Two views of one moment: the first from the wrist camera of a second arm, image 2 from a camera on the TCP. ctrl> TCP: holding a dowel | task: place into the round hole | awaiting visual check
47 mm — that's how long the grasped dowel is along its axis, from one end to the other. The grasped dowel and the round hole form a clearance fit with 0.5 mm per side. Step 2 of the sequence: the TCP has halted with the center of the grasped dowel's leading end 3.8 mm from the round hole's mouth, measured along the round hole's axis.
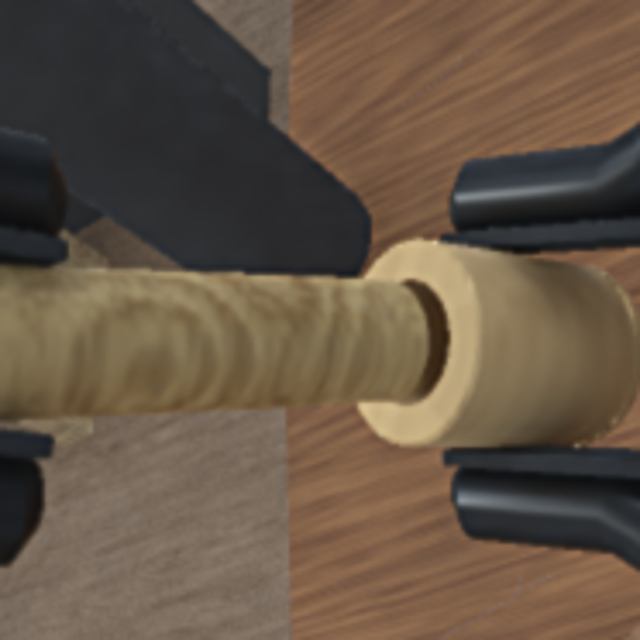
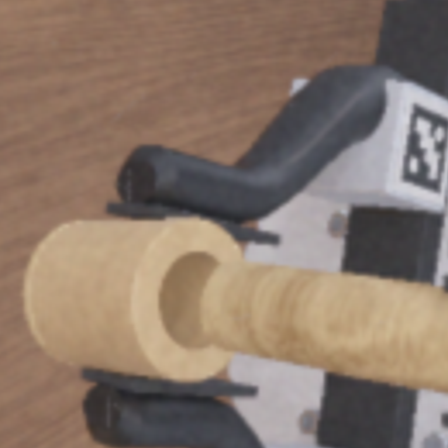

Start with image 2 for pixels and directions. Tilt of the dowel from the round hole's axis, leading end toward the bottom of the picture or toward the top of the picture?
Up

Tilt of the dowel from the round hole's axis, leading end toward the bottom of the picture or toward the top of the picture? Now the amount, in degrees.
Up, 4°

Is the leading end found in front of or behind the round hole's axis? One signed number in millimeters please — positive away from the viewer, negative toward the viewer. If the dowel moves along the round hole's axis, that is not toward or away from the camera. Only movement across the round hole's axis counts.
+2

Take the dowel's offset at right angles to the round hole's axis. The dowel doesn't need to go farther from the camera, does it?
No, it doesn't.

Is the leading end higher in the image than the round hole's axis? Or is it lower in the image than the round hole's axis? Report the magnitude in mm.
0 mm

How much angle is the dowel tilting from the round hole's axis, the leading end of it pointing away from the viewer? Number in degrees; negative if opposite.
-3
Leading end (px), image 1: (389,340)
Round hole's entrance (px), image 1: (406,342)
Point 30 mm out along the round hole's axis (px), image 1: (115,317)
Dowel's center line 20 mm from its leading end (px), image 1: (203,342)
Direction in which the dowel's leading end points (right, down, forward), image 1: [0.64, 0.02, 0.77]
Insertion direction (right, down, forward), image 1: [0.67, 0.09, 0.74]
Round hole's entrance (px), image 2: (196,300)
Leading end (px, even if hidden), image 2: (231,304)
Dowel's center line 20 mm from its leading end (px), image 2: (362,326)
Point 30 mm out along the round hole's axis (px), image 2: (389,312)
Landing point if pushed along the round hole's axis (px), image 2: (209,303)
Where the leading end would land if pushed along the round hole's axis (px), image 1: (422,343)

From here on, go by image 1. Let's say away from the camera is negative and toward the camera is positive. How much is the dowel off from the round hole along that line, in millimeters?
+2 mm

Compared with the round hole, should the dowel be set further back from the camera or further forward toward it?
Further back
